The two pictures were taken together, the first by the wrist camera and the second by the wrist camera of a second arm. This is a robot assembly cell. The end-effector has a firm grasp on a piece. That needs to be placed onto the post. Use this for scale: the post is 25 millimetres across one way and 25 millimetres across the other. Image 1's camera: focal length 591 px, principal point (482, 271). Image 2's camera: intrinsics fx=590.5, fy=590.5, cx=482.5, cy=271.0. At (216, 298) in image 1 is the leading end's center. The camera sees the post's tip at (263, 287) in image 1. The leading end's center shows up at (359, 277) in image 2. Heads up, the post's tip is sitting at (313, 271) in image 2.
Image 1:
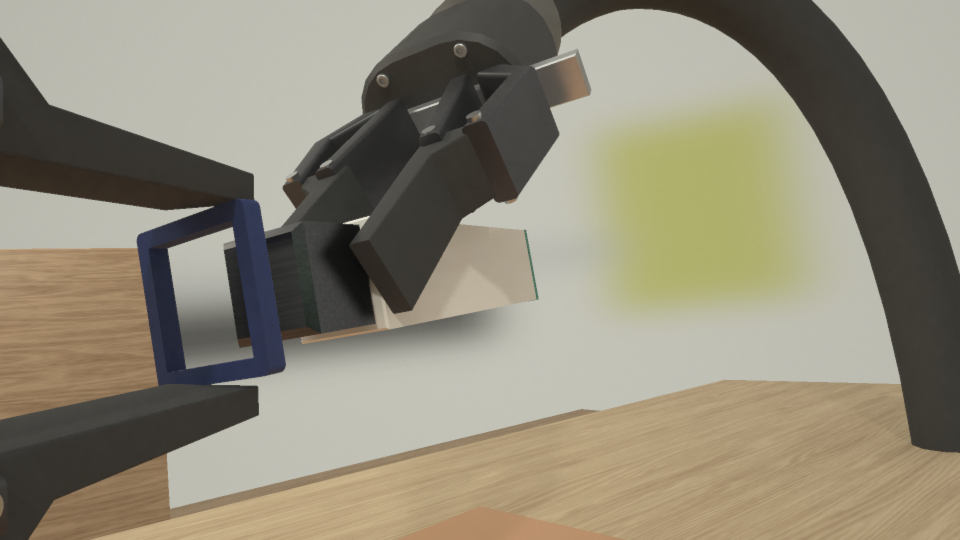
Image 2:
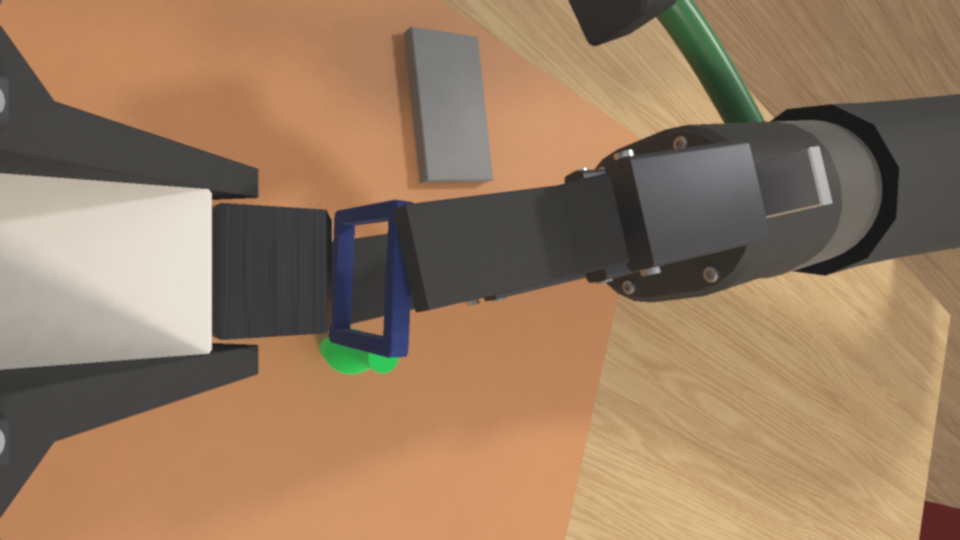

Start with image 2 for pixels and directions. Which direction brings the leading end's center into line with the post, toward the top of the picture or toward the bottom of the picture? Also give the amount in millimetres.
Up, 1.4 mm
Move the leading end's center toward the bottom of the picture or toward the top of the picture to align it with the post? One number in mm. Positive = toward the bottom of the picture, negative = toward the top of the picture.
-1.4
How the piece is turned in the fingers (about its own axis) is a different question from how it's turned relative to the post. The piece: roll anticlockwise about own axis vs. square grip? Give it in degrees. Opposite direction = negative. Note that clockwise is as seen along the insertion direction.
8
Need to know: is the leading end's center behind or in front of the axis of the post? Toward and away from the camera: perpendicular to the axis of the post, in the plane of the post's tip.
Behind
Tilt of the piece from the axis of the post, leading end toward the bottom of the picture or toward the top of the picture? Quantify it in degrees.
Up, 3°
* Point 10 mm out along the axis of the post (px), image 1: (226, 289)
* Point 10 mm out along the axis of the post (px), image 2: (355, 271)
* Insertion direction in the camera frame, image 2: [-0.80, 0.00, -0.60]
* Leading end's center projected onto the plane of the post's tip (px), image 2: (310, 277)
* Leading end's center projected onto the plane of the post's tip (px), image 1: (260, 294)
